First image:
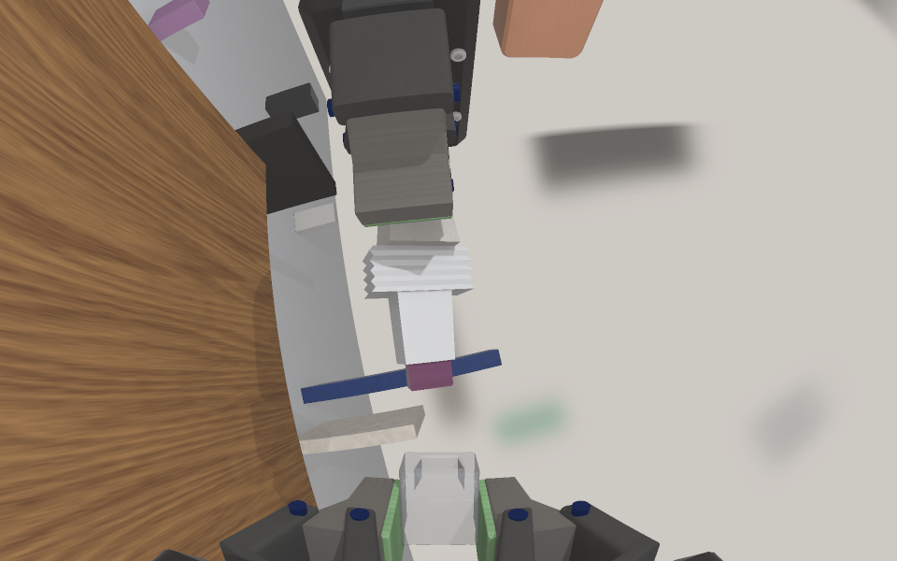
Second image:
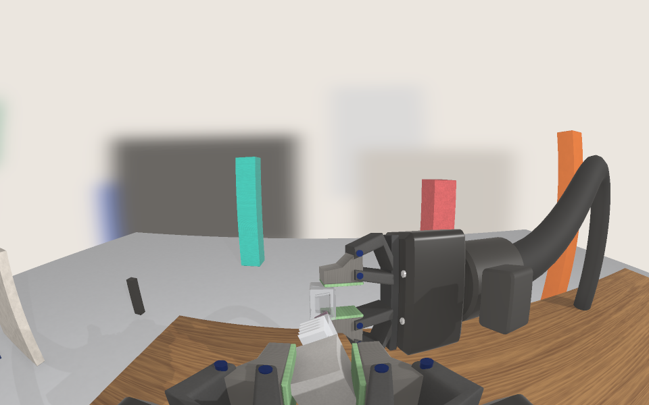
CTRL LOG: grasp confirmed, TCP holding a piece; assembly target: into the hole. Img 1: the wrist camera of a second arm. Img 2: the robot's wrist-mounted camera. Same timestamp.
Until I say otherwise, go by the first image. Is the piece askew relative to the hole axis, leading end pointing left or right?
right
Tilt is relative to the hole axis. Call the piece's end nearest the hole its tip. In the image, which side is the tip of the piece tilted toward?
Right
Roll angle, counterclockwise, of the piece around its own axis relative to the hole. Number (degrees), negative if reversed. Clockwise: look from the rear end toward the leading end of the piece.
22
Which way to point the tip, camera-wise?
Away from the camera.
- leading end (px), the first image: (427, 387)
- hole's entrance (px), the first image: (439, 461)
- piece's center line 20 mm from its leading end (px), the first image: (420, 315)
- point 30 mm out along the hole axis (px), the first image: (439, 358)
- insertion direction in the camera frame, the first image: [0.00, 0.99, -0.15]
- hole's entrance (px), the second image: (322, 305)
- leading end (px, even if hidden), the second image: (324, 321)
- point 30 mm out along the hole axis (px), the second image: (324, 321)
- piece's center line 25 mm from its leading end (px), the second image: (324, 343)
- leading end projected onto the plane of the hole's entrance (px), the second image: (322, 309)
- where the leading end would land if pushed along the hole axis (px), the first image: (428, 461)
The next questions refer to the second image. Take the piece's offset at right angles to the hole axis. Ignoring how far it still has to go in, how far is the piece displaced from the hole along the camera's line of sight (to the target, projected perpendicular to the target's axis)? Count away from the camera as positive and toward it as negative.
+3 mm
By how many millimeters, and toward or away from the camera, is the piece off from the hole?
3 mm away from the camera.
